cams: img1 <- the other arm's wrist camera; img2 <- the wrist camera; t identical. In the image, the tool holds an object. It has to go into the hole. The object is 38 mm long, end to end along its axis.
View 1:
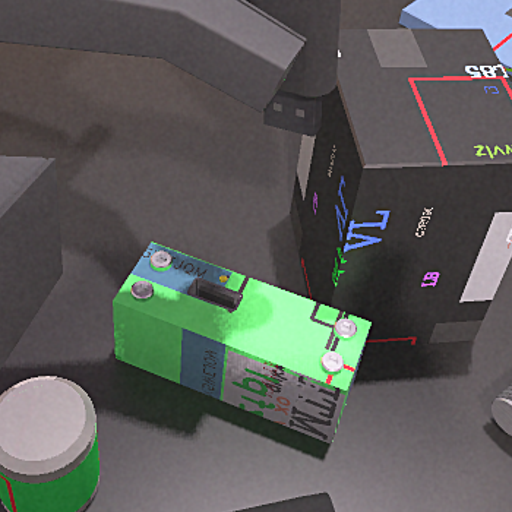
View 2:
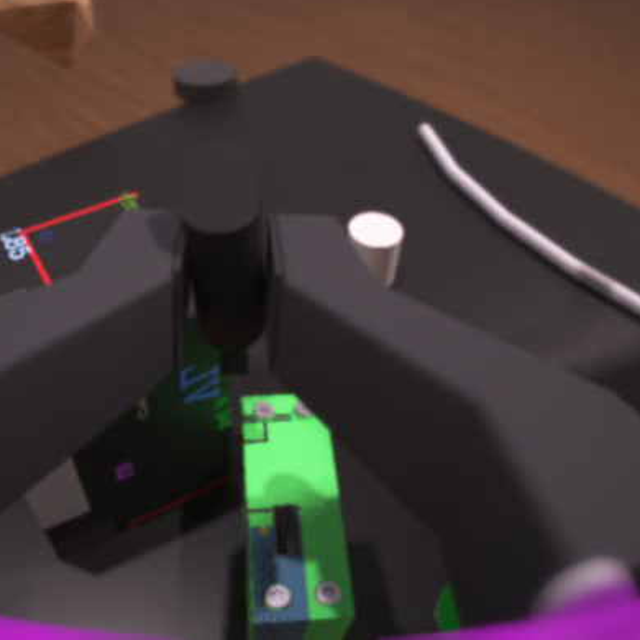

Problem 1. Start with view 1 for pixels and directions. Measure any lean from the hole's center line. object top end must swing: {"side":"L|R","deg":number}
{"side":"R","deg":5.9}

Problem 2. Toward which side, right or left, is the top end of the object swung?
left

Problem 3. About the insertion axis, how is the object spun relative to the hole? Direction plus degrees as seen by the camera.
CW 3.3°

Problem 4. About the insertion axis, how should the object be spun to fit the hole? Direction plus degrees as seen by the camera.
CCW 3.3°

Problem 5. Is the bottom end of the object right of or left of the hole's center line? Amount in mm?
13.4 mm right

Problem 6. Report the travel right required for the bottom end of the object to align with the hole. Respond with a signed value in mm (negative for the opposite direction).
-13.4

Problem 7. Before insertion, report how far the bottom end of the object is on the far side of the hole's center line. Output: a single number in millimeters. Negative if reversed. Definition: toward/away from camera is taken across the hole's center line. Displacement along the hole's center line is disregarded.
8.0

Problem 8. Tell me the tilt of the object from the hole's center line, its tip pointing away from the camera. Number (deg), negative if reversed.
-5.2

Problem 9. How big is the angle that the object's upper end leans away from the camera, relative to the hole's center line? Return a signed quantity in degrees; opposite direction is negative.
5.2
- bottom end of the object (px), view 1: [292, 125]
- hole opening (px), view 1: [215, 294]
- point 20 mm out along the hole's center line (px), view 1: [219, 243]
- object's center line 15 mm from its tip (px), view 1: [293, 68]
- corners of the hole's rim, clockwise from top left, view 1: [197, 279], [241, 295], [233, 309], [189, 292]
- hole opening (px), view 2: [287, 530]
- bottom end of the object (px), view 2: [236, 346]
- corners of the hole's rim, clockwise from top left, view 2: [274, 507], [295, 506], [300, 553], [278, 554]
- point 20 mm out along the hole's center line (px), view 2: [294, 488]
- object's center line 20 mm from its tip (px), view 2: [229, 271]
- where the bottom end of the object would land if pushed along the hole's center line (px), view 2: [234, 492]
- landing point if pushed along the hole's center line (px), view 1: [269, 275]

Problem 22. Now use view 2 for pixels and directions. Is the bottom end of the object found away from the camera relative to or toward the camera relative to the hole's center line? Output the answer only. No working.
away
